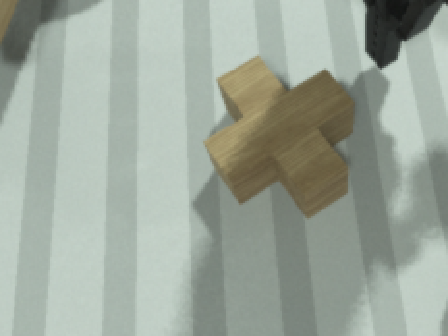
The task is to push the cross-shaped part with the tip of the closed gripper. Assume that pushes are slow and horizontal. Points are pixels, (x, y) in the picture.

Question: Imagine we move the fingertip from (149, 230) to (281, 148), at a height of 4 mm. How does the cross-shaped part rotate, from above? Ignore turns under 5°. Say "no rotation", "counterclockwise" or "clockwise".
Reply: no rotation
